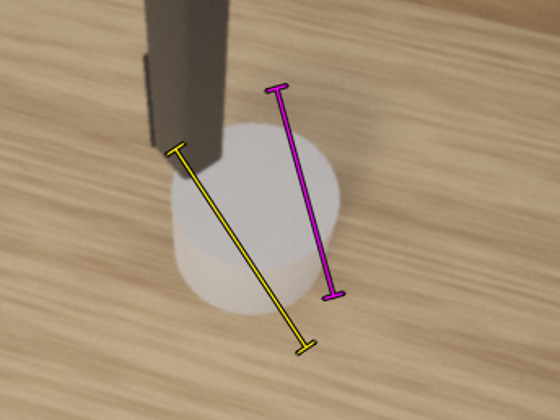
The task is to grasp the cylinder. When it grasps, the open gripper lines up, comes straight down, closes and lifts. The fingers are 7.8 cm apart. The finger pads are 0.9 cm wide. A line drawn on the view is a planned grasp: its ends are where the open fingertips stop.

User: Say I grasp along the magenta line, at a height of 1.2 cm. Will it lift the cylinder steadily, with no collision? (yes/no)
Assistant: no
